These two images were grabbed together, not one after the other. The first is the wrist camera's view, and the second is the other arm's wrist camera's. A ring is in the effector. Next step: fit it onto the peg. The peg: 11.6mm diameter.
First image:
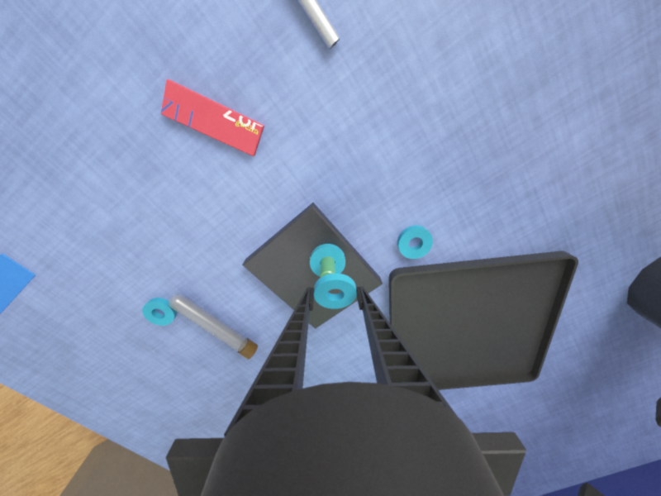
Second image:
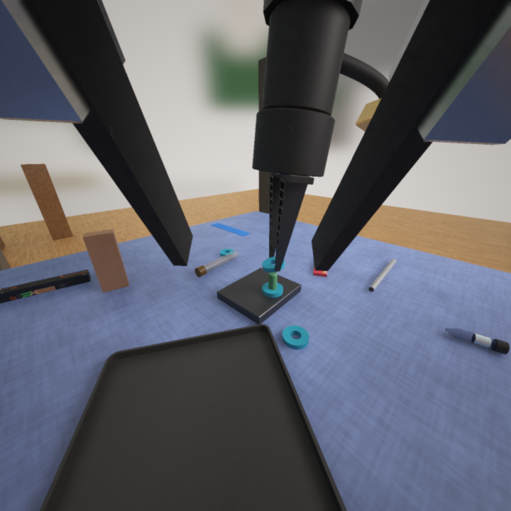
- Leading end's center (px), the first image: [334, 288]
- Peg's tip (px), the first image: [327, 278]
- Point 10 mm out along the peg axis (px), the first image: [328, 286]
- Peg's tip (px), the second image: [272, 273]
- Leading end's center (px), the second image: [273, 266]
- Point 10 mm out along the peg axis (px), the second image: [273, 266]
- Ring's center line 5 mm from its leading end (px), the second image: [273, 263]
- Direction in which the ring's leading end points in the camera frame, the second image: [0.21, 0.87, 0.44]
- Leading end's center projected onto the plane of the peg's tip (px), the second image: [273, 274]
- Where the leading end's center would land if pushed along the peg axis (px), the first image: [334, 278]
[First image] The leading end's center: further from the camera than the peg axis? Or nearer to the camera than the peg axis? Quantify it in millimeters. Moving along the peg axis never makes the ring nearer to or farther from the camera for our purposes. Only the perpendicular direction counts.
0 mm
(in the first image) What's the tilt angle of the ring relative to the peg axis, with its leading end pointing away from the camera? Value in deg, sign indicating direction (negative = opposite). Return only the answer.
-12
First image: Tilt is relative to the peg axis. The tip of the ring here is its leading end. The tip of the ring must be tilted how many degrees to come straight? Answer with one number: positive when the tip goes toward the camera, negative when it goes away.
-12°
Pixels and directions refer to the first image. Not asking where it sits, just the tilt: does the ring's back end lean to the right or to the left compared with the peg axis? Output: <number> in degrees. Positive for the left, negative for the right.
0
